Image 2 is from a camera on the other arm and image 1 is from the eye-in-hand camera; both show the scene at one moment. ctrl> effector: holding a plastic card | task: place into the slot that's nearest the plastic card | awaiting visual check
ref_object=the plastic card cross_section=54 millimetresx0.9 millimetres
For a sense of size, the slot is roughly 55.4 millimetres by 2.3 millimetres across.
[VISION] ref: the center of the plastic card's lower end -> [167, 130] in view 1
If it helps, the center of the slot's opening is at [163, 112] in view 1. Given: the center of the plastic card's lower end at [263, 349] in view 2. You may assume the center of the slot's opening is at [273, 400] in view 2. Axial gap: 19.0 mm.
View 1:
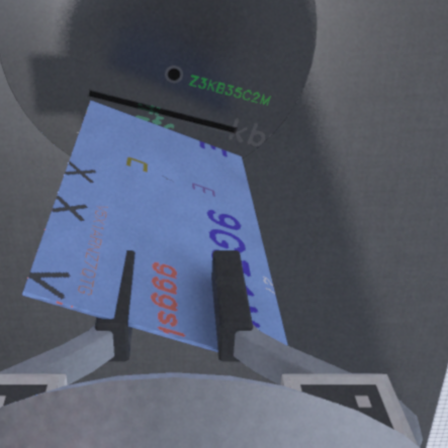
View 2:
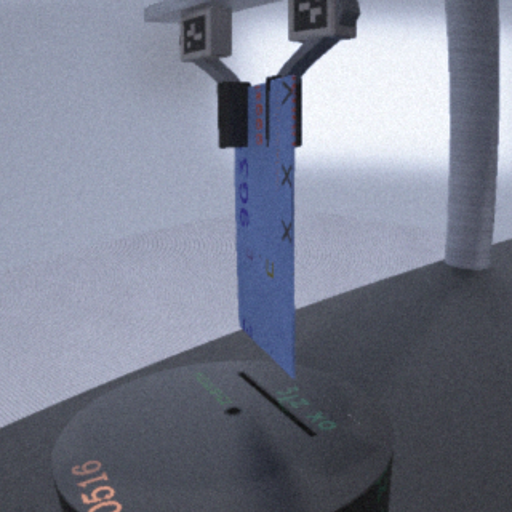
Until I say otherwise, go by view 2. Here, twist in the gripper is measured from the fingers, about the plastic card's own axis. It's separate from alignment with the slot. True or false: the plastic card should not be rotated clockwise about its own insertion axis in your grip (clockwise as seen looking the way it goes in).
True
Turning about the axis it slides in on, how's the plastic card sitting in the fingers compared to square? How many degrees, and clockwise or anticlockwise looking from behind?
23 degrees clockwise
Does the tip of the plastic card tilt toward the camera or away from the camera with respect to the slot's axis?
toward
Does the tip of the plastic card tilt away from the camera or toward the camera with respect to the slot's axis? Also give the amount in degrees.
2 deg toward
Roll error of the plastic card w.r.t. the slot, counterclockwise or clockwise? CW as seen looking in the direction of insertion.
clockwise
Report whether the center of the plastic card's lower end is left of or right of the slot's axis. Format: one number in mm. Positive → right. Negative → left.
-2.6
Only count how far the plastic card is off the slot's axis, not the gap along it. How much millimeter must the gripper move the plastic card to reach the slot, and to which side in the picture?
2.6 mm to the right
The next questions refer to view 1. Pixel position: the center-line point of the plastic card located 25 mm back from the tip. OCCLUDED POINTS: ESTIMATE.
[167, 168]
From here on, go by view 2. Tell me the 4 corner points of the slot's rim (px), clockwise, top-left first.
[237, 372], [243, 371], [317, 433], [311, 435]
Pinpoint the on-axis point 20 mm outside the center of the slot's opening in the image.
[271, 346]
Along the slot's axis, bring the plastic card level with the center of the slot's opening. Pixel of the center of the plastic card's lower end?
[266, 399]
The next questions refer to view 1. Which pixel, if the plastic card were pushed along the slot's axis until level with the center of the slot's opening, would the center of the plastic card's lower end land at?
[168, 108]
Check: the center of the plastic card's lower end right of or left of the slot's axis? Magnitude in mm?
2.0 mm right
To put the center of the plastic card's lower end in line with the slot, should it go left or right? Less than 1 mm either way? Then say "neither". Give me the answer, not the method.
left
